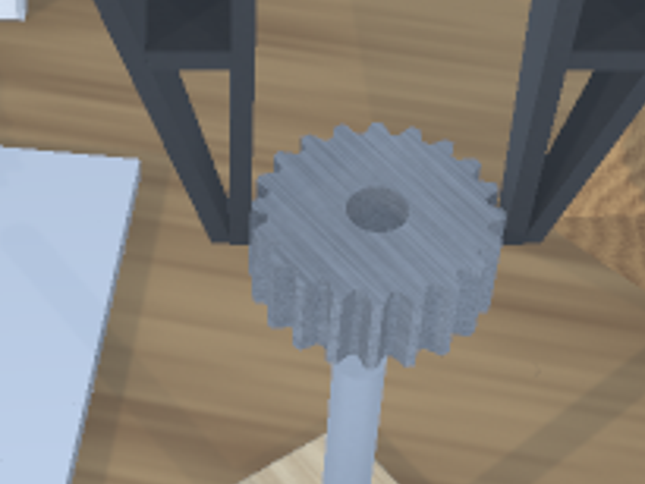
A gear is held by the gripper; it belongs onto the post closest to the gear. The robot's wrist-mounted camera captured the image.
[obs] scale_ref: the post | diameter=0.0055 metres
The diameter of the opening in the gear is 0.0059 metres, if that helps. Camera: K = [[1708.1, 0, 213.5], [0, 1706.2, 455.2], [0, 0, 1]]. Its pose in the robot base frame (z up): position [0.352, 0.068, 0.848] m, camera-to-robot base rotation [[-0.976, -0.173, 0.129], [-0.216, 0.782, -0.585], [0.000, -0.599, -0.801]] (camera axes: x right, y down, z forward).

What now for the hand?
It's lined up and straight, so guide it straight on.
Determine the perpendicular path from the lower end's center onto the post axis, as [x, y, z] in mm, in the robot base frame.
[0.2, 0.1, 0.0]
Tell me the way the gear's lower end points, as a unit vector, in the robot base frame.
[0.00, 0.00, -1.00]
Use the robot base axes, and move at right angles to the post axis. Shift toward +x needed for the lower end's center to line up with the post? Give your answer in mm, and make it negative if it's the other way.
0.2
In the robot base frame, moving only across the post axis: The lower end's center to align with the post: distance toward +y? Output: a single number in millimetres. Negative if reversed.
0.1
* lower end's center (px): (370, 275)
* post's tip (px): (359, 358)
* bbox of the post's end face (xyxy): [333, 338, 386, 379]
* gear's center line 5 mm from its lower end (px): (374, 239)
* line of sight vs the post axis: 40°
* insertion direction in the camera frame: [0.00, 0.60, 0.80]
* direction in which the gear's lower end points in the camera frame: [0.00, 0.60, 0.80]
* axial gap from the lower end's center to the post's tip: 12.4 mm
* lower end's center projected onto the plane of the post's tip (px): (361, 358)
